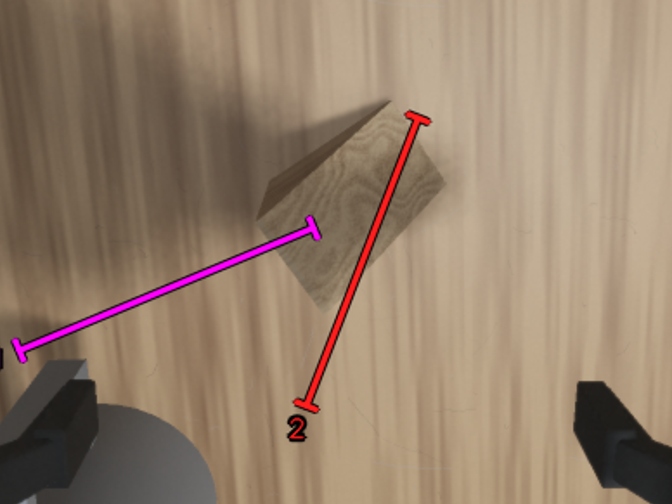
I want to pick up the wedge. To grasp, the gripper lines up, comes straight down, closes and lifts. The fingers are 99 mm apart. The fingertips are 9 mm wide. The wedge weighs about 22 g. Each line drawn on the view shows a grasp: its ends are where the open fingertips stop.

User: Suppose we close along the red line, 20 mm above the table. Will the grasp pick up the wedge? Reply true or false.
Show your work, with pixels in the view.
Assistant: Open fingertips: (306, 405) and (418, 118)
Way in: clear.
The fingers overlap it by 19 mm from their tips.
They meet a corner or a slope.
That's too steep for friction to hold.
Answer: false
